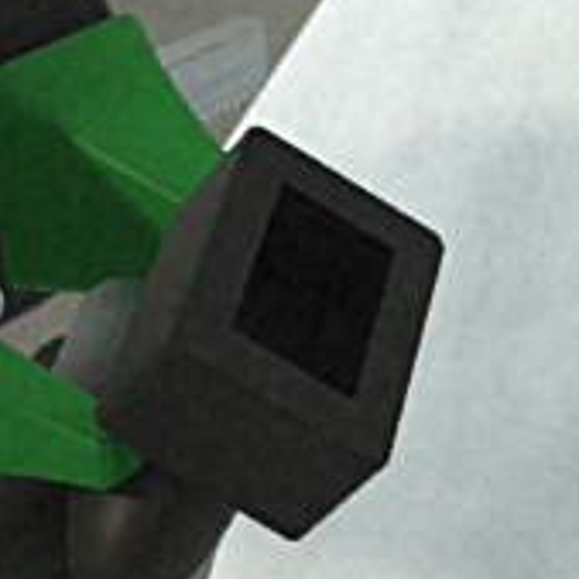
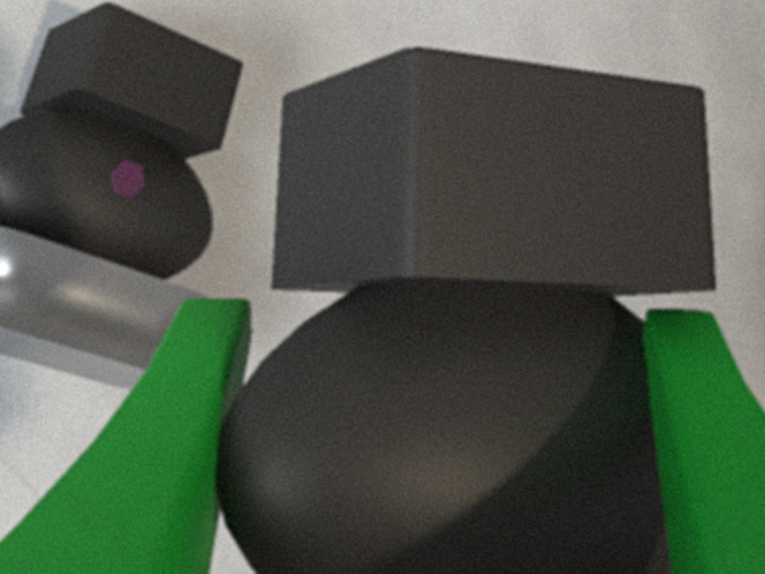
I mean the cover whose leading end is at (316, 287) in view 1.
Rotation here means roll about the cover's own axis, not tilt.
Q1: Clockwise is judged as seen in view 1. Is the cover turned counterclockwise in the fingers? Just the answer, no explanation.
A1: Yes

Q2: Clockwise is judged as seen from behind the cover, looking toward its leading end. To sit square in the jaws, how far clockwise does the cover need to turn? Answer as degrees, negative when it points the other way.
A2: -30.9
